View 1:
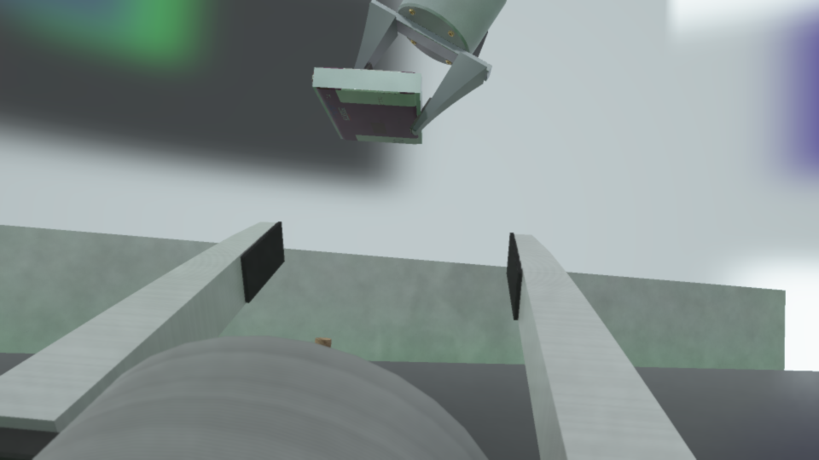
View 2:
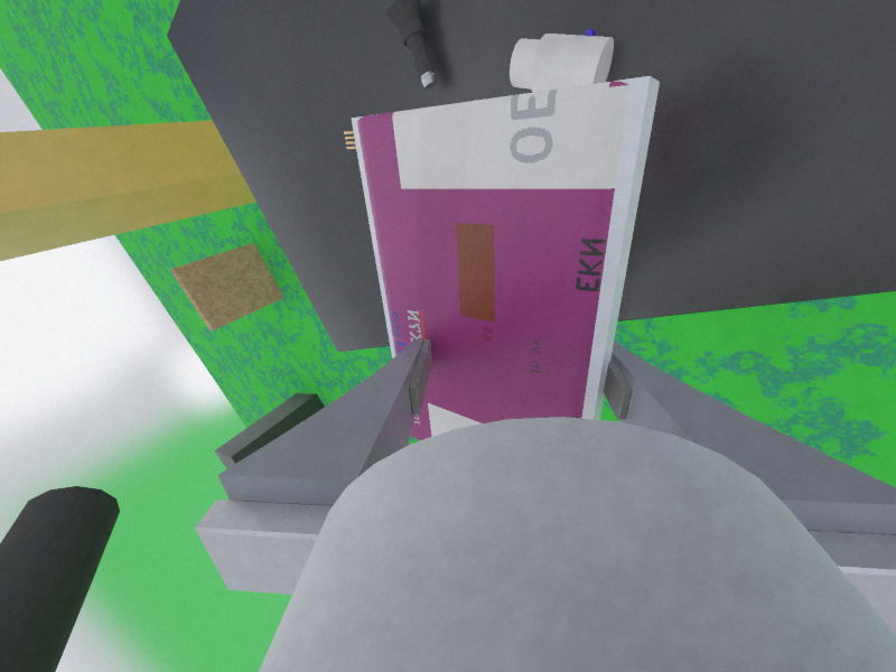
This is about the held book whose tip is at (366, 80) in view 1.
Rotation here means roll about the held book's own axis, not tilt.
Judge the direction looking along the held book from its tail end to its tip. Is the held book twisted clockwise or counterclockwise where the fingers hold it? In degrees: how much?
clockwise, 27.9°

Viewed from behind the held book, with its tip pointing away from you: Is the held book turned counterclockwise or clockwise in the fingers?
clockwise

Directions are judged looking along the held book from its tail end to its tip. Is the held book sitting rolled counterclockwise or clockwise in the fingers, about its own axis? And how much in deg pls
clockwise, 27.9°

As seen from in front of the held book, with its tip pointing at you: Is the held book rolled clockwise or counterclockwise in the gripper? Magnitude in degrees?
counterclockwise, 27.9°
